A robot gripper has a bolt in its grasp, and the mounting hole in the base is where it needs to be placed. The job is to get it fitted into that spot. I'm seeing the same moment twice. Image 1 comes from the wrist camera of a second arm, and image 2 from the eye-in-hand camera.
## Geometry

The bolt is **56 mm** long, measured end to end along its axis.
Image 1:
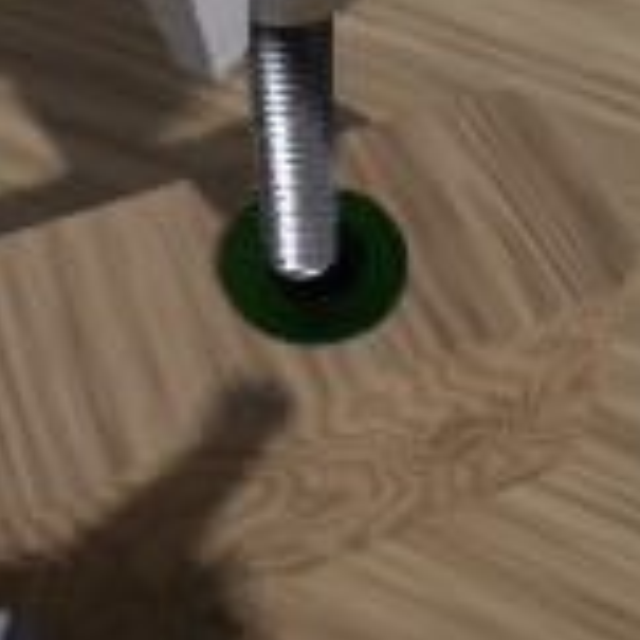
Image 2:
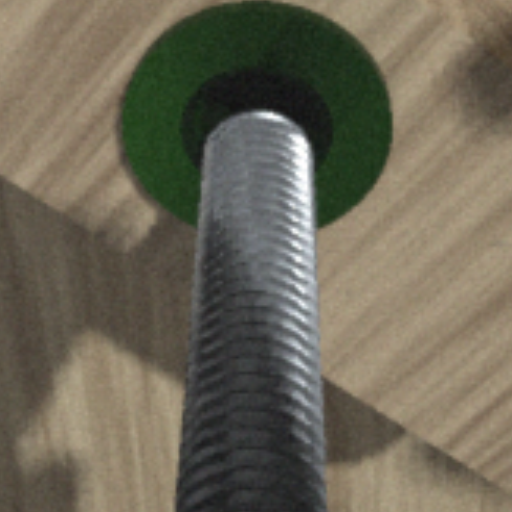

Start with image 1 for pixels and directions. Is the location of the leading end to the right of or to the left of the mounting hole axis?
Left

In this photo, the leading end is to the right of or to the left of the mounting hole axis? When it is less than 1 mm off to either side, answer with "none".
Left

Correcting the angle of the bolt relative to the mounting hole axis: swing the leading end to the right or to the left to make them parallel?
Left

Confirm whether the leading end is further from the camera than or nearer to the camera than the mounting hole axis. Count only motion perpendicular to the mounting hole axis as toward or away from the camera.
Further

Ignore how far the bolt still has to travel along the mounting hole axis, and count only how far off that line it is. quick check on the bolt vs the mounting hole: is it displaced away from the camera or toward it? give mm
away from the camera, 1 mm

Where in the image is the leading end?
[299, 249]

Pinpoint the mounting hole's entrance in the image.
[314, 256]

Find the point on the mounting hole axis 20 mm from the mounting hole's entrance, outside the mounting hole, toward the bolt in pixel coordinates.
[316, 156]

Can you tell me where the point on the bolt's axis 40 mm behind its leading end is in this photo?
[287, 26]

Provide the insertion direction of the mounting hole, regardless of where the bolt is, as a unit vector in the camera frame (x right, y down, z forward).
[-0.06, 0.70, 0.71]

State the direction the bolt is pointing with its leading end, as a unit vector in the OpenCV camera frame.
[-0.03, 0.71, 0.71]

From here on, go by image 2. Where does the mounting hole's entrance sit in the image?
[256, 131]

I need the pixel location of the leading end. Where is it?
[258, 153]

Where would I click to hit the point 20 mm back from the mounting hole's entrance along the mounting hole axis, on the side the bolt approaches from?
[250, 268]

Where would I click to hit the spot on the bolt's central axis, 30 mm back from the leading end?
[253, 394]

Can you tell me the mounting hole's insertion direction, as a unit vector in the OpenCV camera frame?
[0.06, -0.47, 0.88]

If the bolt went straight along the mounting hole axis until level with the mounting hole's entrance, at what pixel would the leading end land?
[258, 151]

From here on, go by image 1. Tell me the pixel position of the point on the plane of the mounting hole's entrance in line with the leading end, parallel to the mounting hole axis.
[299, 250]

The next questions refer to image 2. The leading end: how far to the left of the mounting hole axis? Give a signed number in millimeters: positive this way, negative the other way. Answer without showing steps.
0

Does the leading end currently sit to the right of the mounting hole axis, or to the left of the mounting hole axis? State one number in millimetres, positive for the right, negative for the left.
0

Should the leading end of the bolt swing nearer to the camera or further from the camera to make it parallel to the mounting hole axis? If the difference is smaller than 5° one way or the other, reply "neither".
neither

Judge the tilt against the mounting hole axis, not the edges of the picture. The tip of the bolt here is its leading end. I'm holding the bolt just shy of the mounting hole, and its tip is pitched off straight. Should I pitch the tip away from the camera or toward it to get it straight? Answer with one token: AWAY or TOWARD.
AWAY
